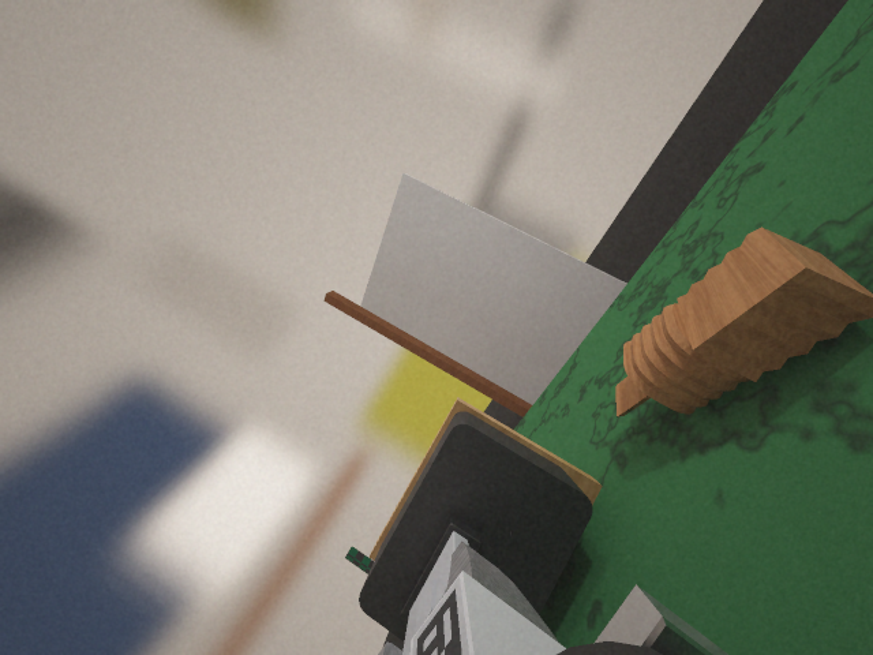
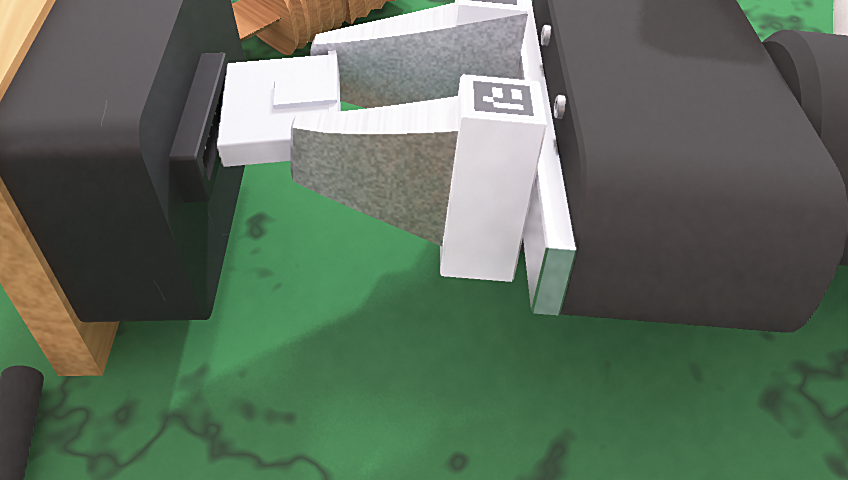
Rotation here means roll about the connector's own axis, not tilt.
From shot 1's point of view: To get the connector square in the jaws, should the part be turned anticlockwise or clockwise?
clockwise

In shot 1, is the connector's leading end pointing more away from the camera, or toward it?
away

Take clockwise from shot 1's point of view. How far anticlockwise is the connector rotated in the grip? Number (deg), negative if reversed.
+7

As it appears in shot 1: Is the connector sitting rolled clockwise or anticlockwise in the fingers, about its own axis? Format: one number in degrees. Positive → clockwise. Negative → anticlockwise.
-7

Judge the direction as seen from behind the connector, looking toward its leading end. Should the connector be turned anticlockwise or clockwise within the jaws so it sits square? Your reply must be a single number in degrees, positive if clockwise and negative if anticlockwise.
+7
